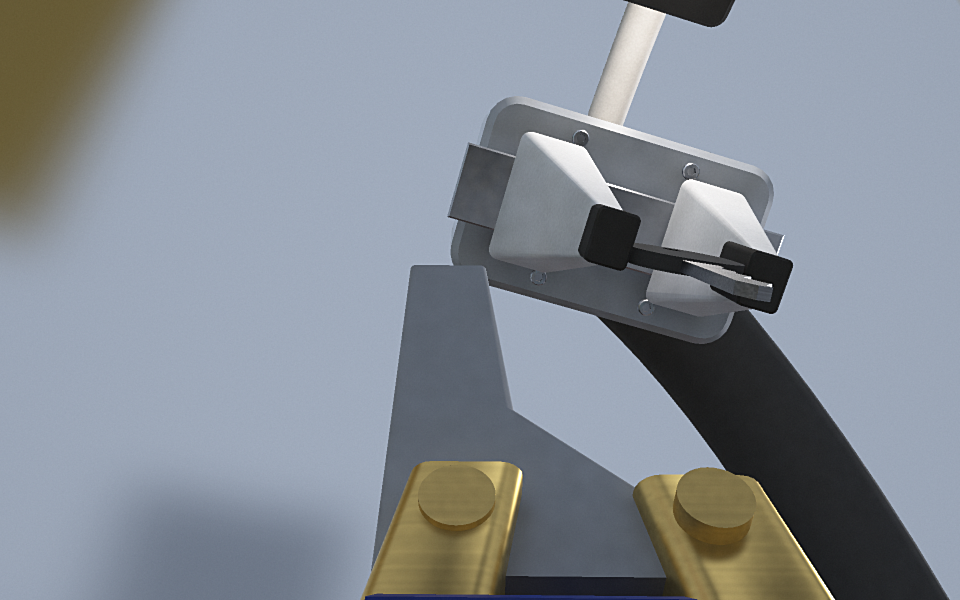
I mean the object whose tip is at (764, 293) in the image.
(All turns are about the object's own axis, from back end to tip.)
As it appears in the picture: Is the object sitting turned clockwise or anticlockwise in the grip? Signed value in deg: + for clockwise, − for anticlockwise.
-7
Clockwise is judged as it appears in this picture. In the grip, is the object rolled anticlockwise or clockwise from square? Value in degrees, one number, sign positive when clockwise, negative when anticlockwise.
-7
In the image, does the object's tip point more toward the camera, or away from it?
toward
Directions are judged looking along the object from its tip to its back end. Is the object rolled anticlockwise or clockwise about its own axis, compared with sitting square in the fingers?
anticlockwise
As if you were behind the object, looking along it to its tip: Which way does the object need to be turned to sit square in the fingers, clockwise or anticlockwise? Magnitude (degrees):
7° anticlockwise
